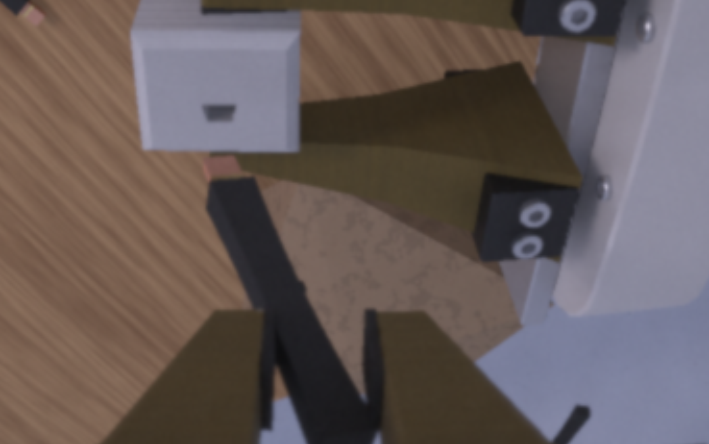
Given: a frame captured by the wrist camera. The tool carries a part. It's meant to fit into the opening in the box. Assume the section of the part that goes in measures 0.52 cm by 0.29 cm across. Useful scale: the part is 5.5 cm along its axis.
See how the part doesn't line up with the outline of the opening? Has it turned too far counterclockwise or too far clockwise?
clockwise
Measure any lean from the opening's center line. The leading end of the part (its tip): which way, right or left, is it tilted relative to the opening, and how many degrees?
Left, 20°
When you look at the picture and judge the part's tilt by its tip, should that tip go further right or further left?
The tip should go further right.
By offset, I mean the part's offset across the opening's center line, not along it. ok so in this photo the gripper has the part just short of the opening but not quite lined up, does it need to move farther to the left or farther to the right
farther to the left
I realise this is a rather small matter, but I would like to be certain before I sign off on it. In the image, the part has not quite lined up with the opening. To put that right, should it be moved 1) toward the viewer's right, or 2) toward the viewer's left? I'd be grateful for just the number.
2
